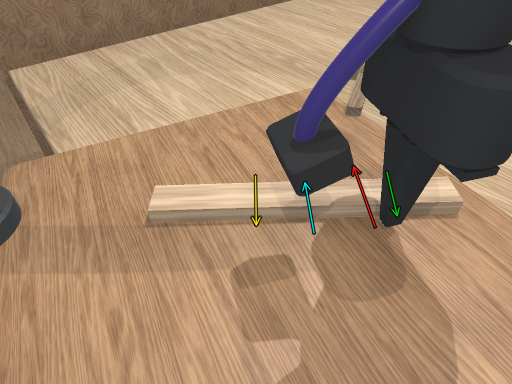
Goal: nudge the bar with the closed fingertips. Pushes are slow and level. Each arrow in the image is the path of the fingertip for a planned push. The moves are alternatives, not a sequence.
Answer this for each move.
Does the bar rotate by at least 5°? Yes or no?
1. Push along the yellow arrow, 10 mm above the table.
Yes
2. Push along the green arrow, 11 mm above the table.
Yes
